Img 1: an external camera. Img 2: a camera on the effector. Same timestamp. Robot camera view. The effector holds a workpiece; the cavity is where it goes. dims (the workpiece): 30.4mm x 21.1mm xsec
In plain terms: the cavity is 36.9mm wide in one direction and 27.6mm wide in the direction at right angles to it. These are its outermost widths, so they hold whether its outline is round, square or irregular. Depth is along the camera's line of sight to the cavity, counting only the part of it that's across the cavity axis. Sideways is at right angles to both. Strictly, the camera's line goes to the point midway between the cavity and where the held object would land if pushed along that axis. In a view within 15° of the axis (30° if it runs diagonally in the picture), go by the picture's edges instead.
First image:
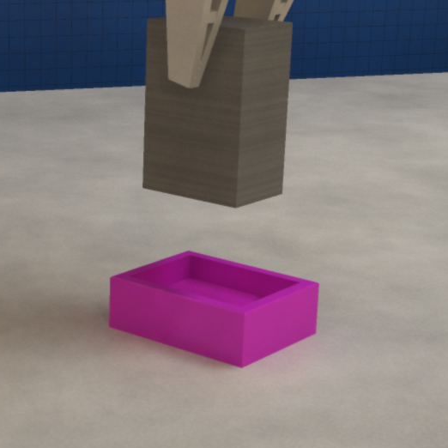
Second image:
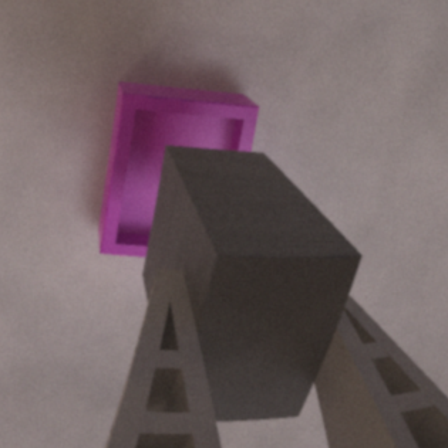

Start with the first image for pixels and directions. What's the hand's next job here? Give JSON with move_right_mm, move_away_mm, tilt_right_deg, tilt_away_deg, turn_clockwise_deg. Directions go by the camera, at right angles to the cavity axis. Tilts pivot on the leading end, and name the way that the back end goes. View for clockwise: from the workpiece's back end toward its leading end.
{"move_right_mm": 1.6, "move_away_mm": -1.9, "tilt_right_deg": 0, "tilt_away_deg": 0, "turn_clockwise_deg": 0}

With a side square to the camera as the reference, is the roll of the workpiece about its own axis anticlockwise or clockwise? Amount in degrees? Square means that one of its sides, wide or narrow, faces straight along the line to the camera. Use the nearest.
36 degrees clockwise
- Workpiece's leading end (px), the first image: (211, 191)
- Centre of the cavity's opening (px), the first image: (214, 279)
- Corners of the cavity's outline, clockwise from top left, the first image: (128, 276), (190, 255), (300, 282), (241, 306)
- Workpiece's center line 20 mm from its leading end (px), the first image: (215, 116)
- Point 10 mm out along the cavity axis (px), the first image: (215, 243)
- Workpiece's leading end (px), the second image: (202, 216)
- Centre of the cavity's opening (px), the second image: (179, 184)
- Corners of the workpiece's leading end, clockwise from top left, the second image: (165, 144), (263, 152), (234, 278), (142, 274)
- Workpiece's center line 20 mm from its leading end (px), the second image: (224, 263)
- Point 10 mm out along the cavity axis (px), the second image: (186, 200)
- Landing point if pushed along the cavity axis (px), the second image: (183, 176)
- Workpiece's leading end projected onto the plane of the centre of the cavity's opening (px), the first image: (208, 276)
